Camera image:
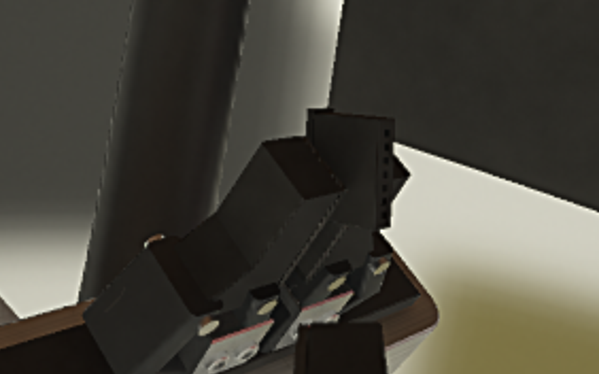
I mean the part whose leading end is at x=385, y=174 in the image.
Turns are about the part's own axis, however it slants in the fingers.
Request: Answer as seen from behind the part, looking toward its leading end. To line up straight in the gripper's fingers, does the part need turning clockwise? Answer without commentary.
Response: yes

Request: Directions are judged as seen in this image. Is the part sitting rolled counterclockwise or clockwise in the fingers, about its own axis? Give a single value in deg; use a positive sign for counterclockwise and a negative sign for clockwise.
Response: -4.0
